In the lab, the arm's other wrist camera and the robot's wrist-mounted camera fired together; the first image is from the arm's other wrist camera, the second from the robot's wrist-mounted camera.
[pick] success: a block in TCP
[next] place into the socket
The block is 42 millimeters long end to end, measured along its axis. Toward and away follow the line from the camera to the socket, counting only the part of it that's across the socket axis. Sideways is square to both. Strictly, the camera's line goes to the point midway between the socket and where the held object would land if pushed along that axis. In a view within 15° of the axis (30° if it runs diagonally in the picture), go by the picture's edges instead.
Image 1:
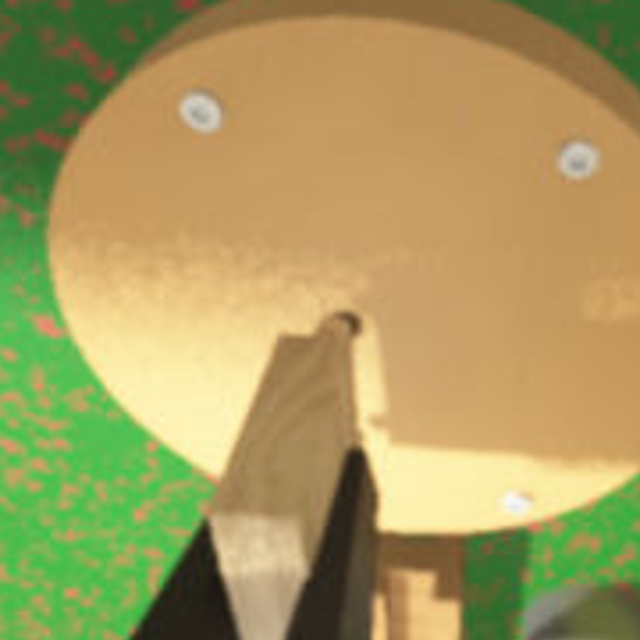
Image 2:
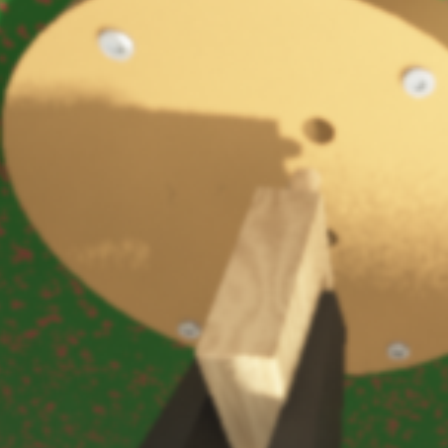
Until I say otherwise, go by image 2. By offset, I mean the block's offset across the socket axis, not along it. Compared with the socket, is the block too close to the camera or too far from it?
Too far
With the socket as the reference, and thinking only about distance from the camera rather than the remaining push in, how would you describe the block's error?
Further from the camera than the target
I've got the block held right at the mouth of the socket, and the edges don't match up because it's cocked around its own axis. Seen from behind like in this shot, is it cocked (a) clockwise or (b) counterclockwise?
b
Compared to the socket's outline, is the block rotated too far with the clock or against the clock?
against
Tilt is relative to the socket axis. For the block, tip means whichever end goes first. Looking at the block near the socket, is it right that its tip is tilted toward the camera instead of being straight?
Yes
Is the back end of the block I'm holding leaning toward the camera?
No.
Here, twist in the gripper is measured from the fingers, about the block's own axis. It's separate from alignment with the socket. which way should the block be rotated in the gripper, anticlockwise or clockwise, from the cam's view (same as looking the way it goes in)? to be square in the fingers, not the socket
anticlockwise
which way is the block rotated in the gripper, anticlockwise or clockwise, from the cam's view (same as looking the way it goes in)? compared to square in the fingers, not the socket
clockwise
